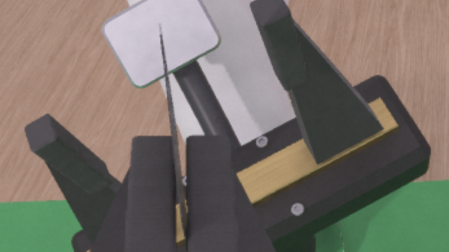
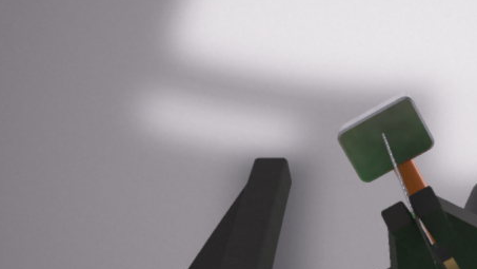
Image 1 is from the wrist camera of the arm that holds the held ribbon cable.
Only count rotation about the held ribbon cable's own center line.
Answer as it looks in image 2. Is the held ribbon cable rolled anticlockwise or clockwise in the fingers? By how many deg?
Clockwise, 6 deg
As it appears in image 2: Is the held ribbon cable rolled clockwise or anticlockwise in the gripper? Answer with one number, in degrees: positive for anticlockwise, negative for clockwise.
-6
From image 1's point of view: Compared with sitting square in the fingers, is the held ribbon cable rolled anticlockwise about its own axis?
Yes
